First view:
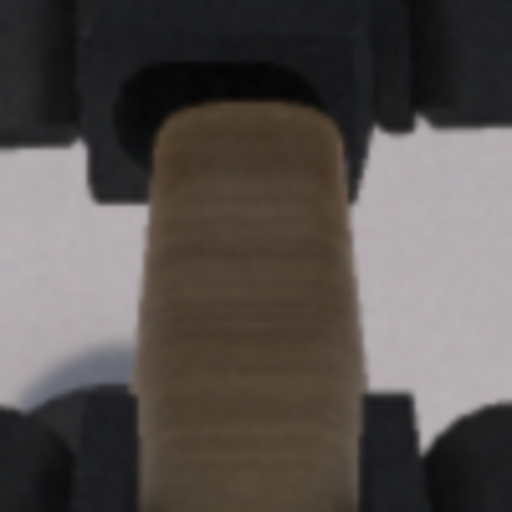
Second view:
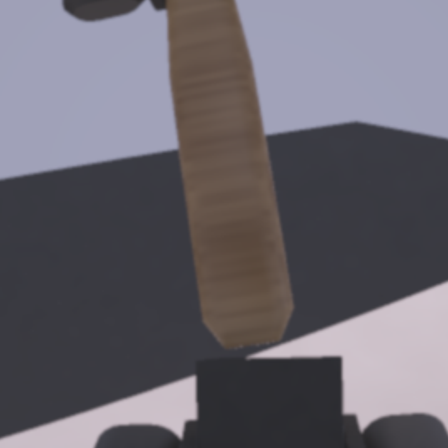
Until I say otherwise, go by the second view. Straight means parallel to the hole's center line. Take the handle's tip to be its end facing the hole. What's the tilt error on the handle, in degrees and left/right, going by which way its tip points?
8° right
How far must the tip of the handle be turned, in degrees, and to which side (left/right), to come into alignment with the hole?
8 degrees, left
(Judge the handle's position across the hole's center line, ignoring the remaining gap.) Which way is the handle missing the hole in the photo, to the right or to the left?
It's missing it to the left.
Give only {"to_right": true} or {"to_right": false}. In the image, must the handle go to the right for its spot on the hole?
{"to_right": true}
